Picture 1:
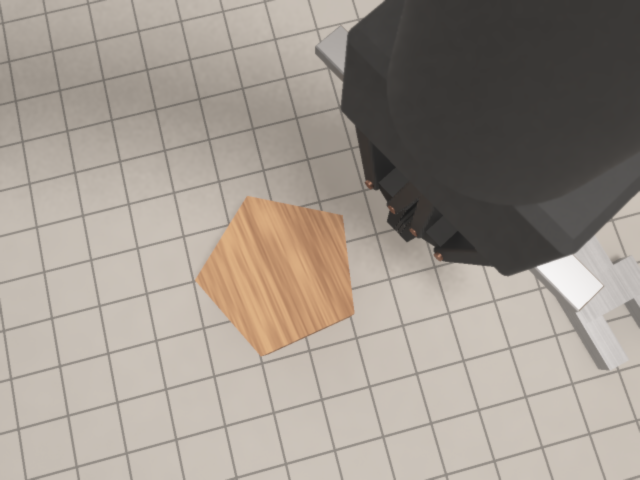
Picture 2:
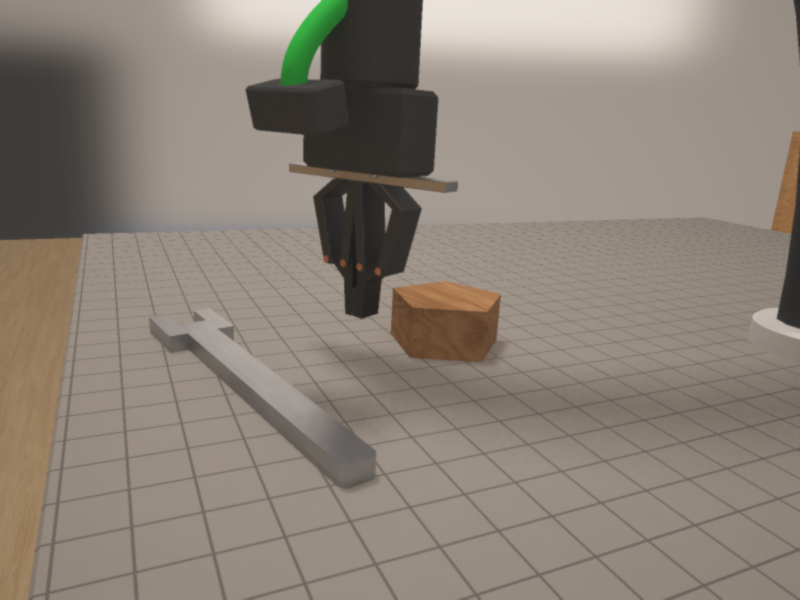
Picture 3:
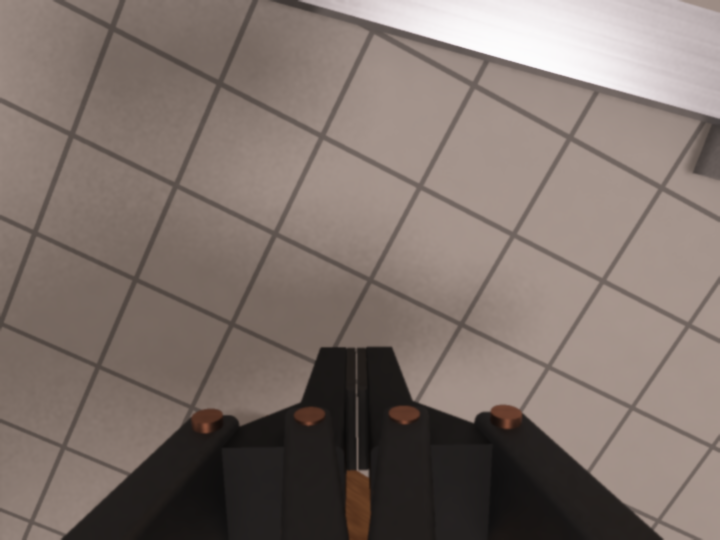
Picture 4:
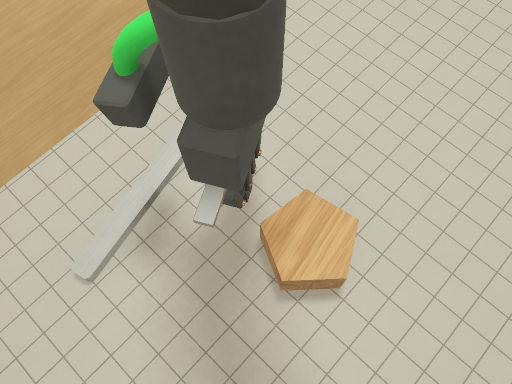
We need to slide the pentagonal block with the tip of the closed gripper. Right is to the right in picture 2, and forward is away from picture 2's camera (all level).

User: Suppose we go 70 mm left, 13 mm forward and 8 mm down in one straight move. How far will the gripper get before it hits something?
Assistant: All the way
